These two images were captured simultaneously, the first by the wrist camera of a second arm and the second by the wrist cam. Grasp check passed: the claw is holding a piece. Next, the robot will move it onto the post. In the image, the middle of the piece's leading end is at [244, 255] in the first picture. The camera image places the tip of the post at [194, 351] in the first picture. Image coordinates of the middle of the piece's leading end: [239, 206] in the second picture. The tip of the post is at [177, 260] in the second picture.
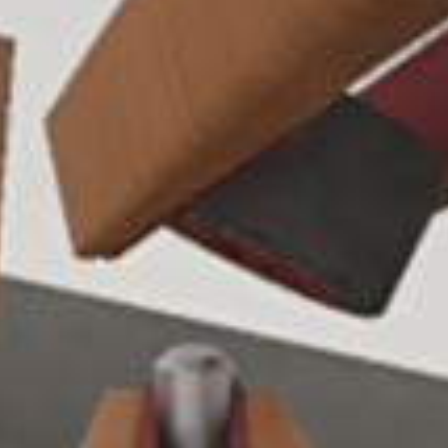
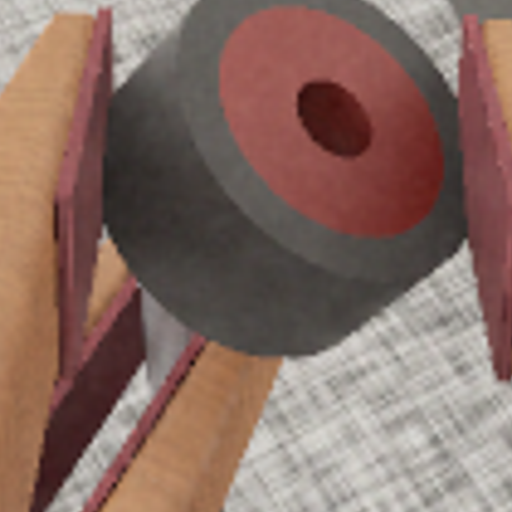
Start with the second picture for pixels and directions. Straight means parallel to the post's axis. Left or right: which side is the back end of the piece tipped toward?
Right
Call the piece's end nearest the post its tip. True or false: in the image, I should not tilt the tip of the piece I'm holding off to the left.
True
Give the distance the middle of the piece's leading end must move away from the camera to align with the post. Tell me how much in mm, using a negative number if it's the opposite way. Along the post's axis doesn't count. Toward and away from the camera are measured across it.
0
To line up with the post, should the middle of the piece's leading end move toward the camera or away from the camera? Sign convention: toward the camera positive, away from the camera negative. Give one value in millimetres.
0
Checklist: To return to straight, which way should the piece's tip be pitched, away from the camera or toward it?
The tip should be pitched 2.0° toward the camera.
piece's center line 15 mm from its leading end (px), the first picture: [305, 132]
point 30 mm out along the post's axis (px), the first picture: [195, 68]
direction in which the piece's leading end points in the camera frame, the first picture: [-0.44, 0.90, 0.00]
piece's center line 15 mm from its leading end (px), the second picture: [321, 130]
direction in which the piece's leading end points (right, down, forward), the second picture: [-0.53, 0.53, 0.66]
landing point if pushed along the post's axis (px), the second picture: [238, 261]
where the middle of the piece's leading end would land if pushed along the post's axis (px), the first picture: [242, 344]
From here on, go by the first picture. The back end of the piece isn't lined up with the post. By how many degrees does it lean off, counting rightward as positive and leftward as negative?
+25.7°
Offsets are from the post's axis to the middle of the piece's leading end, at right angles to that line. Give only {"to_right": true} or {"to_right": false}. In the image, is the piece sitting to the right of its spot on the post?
{"to_right": true}
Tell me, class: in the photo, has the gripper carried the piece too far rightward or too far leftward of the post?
It has carried it too far rightward.
